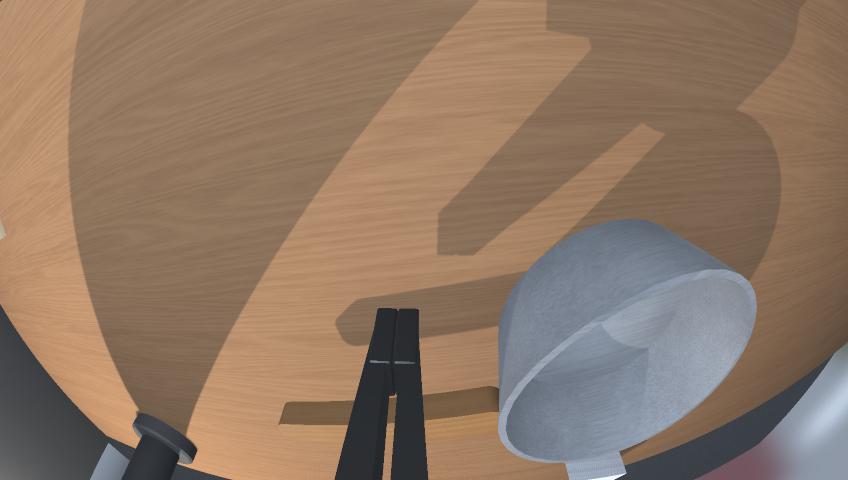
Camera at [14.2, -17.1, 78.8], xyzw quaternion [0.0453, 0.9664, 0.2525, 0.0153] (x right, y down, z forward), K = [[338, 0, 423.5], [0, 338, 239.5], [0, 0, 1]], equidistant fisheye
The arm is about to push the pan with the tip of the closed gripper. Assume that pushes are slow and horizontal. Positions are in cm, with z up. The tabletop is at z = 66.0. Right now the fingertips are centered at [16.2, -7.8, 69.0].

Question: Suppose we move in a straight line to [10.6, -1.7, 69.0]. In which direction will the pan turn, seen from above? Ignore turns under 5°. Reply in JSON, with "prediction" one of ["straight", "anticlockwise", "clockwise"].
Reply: {"prediction": "anticlockwise"}

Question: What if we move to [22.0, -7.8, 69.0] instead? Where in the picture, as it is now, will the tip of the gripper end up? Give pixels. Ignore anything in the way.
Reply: [269, 329]

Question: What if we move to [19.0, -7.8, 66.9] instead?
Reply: [342, 296]

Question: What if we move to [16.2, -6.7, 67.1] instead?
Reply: [404, 314]

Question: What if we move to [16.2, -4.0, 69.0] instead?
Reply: [410, 382]
